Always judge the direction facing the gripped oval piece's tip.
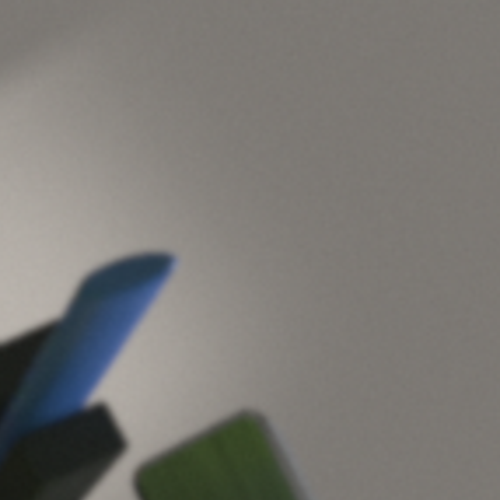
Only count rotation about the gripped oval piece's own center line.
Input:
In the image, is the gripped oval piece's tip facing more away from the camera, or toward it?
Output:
Toward
